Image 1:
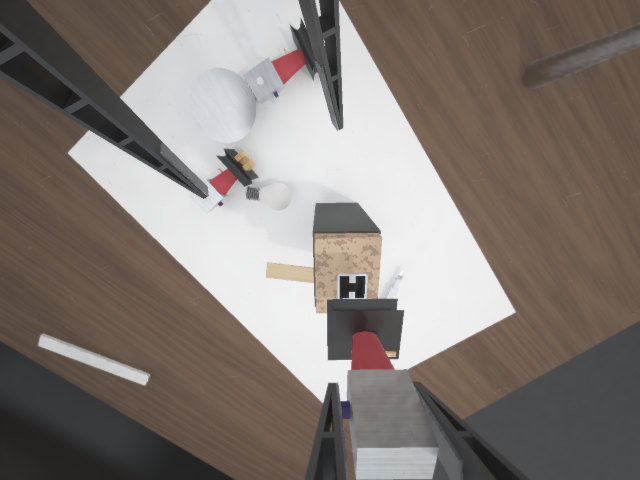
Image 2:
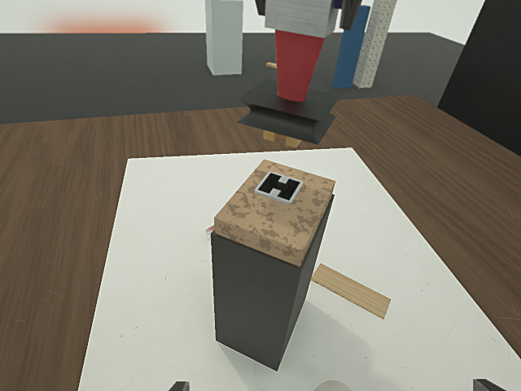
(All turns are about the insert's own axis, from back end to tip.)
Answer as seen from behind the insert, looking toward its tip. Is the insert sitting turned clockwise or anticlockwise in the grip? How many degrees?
0°
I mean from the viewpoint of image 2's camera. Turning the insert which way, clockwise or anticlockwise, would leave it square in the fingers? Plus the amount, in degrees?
0°
